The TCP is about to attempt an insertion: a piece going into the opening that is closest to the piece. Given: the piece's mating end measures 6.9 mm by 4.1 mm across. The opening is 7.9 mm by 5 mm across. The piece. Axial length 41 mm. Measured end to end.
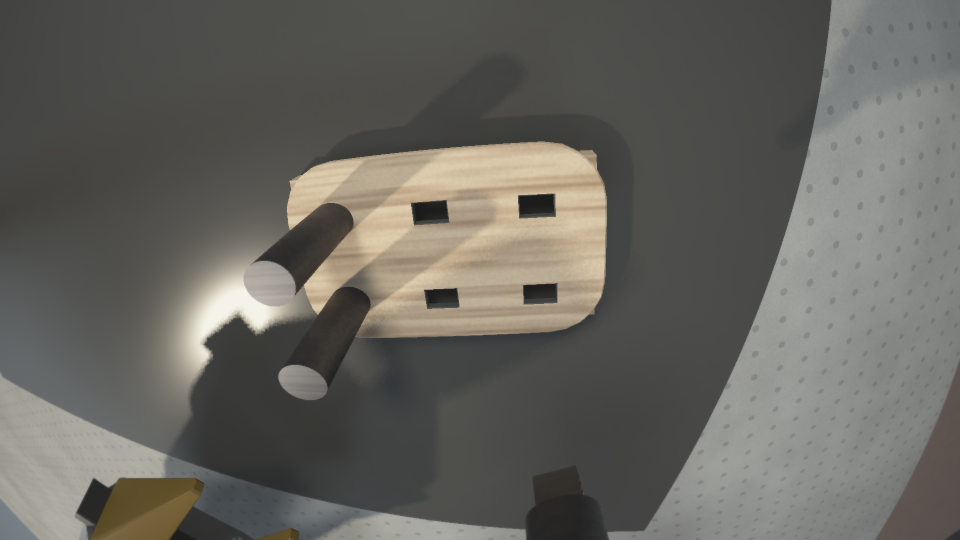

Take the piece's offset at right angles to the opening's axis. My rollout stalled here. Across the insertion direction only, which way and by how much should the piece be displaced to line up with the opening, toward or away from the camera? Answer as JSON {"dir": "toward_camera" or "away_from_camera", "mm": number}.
{"dir": "toward_camera", "mm": 4.8}
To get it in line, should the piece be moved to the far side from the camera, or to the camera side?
To the camera side, 4.8 mm.
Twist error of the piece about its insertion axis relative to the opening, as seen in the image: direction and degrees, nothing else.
counterclockwise 14°
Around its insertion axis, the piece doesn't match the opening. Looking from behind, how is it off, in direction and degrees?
Counter-clockwise by 14°
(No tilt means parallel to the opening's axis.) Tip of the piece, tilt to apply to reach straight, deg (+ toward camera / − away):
7°
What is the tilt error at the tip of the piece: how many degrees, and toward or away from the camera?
7° away from the camera
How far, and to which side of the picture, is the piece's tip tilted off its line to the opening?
4° to the left
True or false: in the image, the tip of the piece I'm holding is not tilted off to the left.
False
